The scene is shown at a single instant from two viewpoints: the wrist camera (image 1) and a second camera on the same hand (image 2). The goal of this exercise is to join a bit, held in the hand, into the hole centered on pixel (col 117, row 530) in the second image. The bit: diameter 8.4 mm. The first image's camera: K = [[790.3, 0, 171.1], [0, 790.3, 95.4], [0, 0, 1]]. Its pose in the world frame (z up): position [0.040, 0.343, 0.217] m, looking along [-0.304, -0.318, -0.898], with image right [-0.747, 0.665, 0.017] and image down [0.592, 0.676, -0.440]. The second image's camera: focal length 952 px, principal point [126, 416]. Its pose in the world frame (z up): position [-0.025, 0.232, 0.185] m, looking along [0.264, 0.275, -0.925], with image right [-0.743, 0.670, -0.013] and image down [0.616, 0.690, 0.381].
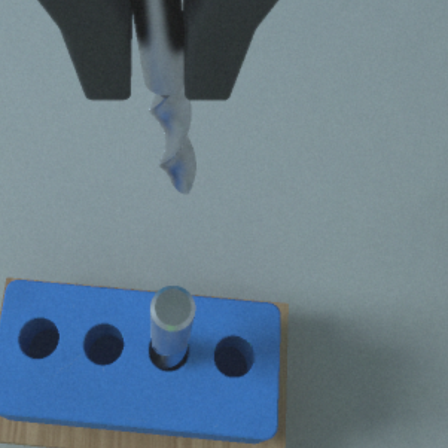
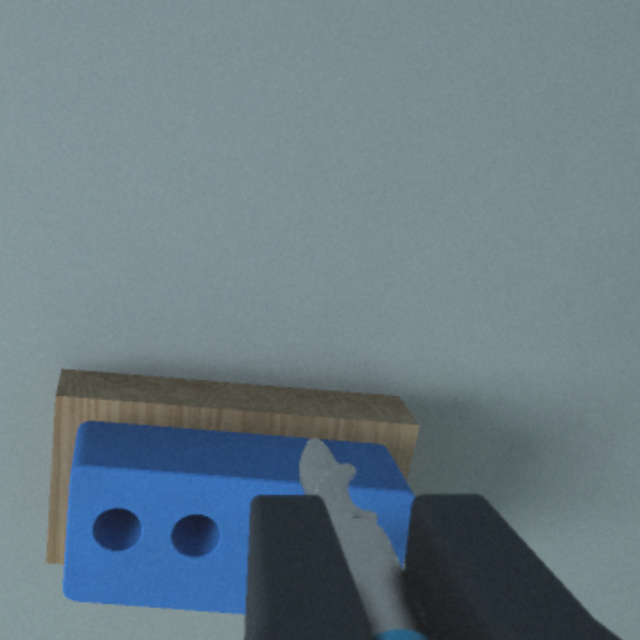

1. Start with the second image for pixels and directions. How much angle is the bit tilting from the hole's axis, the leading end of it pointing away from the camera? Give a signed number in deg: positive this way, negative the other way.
+10
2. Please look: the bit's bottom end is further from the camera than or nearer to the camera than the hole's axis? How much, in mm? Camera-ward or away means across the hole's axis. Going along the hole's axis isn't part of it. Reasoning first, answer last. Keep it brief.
The second image: leading end at [322, 461], hole at [117, 530]
The first image: leading end at [179, 180], hole at [39, 337]
Let g be the gap along the axis, d the offset away from the second image's camera, and s the offset to the right in the second image
s ≈ 37.8 mm
In the second image it looks -12.3 mm out along the axis: 0.49 g + 0.86 d - 0.17 s = -12.3
In the first image it looks 6.0 mm out along the axis: 0.21 g - 0.82 d - 0.54 s = 6.0
Solving: g = 30.7 mm, d = -24.3 mm
Final answer: nearer, 24.3 mm
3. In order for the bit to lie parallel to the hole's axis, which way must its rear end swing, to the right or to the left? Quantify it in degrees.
right, 4 degrees
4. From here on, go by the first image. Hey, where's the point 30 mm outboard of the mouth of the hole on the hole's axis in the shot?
[20, 314]
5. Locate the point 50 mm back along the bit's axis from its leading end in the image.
[161, 40]
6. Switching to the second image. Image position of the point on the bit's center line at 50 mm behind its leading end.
[367, 587]
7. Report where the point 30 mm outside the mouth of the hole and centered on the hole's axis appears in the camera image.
[114, 615]
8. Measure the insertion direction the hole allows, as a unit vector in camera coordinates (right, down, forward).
[0.01, -0.38, 0.92]
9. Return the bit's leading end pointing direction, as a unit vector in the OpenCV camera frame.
[0.10, -0.23, 0.97]
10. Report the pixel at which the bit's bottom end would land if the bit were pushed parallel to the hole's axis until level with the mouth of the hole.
[293, 391]
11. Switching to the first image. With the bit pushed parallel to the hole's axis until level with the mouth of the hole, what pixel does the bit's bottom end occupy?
[176, 220]
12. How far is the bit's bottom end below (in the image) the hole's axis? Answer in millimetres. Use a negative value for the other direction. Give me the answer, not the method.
-29.8
